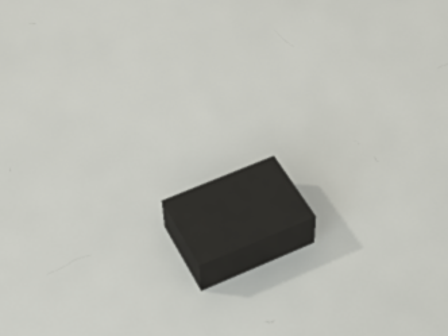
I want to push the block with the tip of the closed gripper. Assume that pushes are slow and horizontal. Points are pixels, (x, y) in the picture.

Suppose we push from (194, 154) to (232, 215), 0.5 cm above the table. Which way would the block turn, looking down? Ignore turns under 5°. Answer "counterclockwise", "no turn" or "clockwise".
no turn
